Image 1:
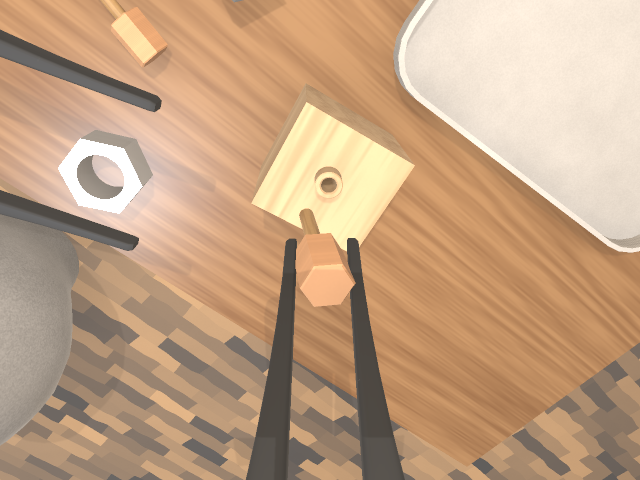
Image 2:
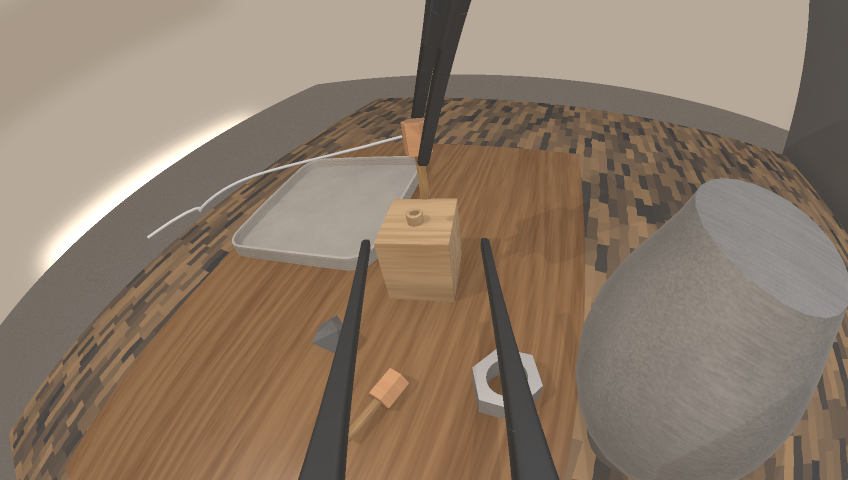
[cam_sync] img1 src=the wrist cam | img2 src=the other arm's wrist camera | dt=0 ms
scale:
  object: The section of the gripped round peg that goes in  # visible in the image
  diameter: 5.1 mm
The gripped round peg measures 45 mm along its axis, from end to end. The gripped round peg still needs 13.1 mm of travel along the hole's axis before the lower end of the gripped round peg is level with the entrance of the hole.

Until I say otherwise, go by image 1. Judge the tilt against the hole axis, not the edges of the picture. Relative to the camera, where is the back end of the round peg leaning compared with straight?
Away from the camera
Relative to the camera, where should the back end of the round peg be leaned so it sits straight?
Toward the camera
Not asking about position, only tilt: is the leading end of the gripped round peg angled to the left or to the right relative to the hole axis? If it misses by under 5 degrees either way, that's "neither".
left
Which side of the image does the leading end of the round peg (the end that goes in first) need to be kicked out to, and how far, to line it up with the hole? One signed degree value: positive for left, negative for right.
-7°
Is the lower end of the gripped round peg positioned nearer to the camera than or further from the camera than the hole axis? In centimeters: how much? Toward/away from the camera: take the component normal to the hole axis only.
0.53 cm further
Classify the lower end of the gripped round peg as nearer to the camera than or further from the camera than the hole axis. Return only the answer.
further
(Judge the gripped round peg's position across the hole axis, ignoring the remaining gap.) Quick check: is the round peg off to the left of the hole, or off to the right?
It's off to the left.
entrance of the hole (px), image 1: (329, 185)
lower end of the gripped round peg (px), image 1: (306, 214)
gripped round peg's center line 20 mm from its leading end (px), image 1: (314, 241)
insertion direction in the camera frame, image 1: [-0.03, -0.44, 0.90]
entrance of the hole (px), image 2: (414, 212)
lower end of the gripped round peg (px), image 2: (425, 198)
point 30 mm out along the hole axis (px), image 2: (406, 168)
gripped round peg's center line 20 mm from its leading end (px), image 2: (420, 164)
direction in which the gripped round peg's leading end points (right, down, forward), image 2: [0.13, 0.85, 0.52]
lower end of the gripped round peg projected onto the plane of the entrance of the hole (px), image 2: (428, 216)
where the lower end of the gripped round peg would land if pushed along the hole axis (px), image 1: (305, 200)
